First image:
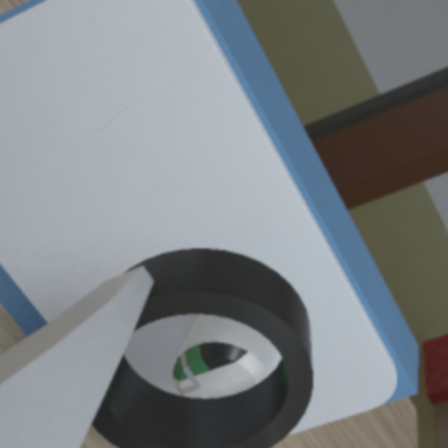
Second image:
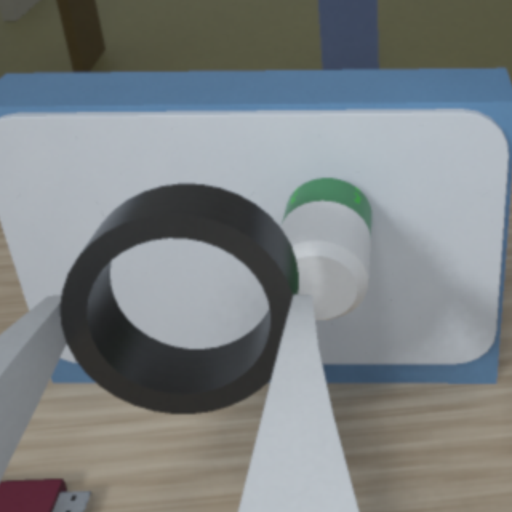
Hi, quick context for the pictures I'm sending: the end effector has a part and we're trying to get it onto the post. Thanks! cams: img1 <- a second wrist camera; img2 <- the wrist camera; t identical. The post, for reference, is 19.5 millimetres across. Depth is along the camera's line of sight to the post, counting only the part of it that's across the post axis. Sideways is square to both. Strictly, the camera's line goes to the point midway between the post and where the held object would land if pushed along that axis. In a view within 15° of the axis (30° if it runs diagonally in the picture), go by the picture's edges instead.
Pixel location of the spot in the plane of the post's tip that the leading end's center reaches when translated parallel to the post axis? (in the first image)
(223, 294)
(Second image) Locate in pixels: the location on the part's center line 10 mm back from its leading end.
(182, 311)
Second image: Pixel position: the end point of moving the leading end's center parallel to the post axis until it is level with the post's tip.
(211, 236)
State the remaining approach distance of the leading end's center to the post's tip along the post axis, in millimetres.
12.5 mm
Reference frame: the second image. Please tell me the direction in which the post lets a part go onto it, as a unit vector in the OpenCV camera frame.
[0.02, -0.47, 0.88]
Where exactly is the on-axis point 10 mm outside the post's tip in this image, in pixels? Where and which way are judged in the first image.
(205, 423)
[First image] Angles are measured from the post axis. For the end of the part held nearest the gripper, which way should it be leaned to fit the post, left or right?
left
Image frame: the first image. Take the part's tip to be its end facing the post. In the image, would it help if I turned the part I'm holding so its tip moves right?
Yes
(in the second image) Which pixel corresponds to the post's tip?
(317, 288)
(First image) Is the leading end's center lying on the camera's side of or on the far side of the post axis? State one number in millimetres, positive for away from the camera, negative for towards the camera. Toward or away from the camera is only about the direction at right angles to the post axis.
-21.8
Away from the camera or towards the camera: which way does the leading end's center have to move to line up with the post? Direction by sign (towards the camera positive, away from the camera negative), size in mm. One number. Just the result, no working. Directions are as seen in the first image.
-21.8
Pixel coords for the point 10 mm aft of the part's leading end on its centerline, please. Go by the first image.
(199, 376)
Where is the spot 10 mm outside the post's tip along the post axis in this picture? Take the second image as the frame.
(311, 323)
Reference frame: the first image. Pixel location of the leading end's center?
(205, 336)
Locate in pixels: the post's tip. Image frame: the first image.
(218, 387)
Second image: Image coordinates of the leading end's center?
(194, 279)
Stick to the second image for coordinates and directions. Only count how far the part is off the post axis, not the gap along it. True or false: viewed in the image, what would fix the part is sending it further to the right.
True
